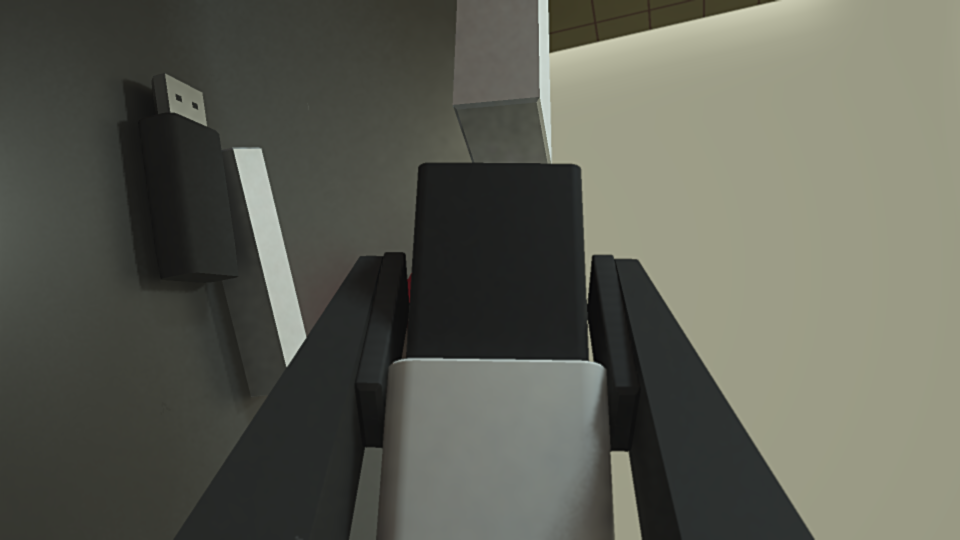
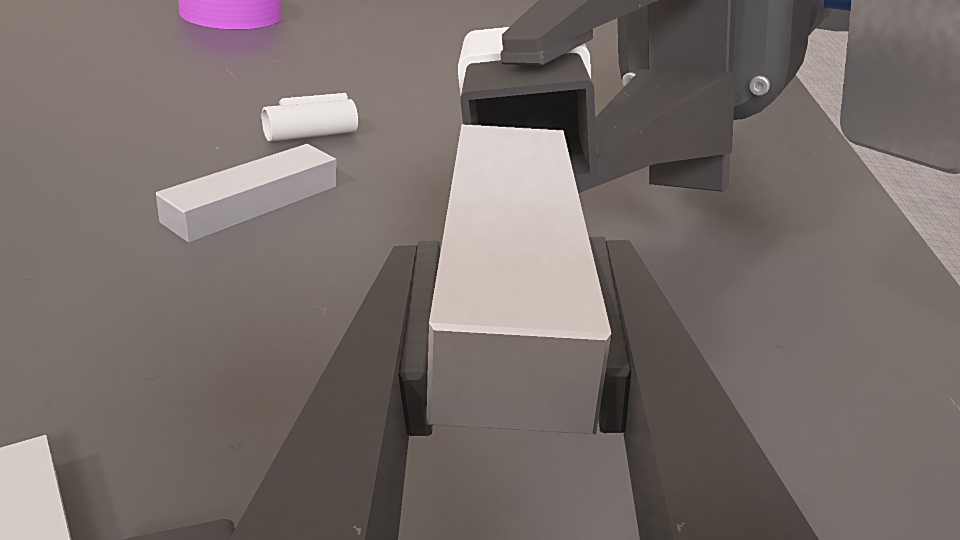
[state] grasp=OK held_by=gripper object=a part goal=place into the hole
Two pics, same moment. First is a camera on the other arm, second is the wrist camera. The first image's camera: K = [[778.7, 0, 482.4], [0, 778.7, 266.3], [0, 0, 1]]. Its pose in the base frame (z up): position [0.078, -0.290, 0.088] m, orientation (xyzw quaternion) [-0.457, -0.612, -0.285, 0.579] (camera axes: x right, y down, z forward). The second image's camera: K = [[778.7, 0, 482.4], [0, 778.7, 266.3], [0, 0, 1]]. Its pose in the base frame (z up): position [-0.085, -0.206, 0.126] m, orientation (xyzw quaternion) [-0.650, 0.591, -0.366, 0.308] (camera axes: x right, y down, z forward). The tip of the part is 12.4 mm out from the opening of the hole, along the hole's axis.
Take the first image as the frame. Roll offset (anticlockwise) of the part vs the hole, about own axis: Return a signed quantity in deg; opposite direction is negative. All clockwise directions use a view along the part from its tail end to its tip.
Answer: -9
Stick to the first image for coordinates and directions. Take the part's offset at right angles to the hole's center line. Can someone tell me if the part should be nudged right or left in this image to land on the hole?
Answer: It should be nudged left.
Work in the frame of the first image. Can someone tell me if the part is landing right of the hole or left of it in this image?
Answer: It's landing right of it.
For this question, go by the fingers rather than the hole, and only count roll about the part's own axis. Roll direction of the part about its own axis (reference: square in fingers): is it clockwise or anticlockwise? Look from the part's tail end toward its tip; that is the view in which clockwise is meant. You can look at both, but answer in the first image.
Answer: clockwise
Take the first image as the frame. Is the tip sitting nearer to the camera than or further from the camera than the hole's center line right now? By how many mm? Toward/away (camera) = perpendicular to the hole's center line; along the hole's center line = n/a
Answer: further, 3.4 mm
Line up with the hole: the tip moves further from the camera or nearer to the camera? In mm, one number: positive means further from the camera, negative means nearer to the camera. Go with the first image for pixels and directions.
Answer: -3.4
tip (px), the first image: [505, 139]
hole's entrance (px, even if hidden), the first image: [499, 214]
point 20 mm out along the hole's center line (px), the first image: [500, 73]
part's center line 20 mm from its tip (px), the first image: [506, 16]
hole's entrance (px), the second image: [530, 137]
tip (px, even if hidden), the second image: [509, 160]
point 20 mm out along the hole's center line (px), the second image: [534, 180]
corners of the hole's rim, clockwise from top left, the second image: [468, 99], [585, 88], [589, 173], [477, 183]
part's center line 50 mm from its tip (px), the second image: [514, 341]
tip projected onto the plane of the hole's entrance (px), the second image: [509, 135]
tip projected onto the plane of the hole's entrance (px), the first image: [504, 228]
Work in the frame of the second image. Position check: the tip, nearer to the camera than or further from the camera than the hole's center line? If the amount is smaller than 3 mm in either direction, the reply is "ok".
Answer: ok
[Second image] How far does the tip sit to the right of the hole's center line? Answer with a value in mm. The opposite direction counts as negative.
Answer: -3.4
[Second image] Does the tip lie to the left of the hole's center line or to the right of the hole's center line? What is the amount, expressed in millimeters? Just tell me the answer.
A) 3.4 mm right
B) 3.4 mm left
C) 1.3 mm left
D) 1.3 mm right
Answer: B
